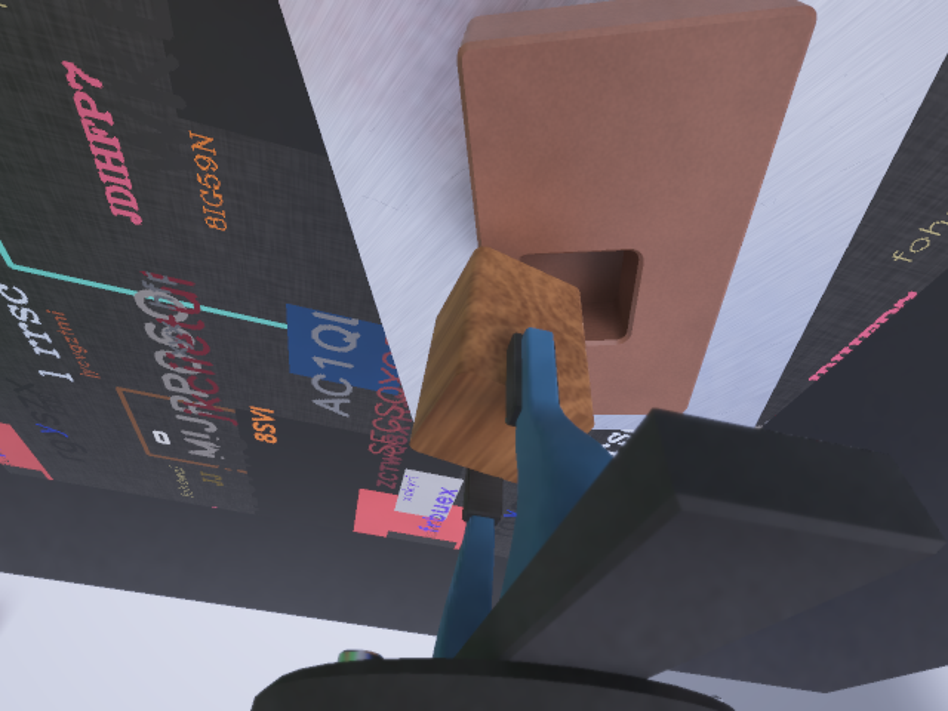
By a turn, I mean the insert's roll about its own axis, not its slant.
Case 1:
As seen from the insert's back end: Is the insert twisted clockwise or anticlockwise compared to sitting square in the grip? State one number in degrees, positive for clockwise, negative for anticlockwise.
13
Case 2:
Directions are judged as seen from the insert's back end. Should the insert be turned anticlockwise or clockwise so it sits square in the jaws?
anticlockwise
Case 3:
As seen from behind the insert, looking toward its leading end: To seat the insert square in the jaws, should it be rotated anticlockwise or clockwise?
anticlockwise
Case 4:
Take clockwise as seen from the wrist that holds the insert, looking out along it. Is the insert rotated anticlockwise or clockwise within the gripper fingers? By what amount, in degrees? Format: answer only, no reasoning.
clockwise, 13°
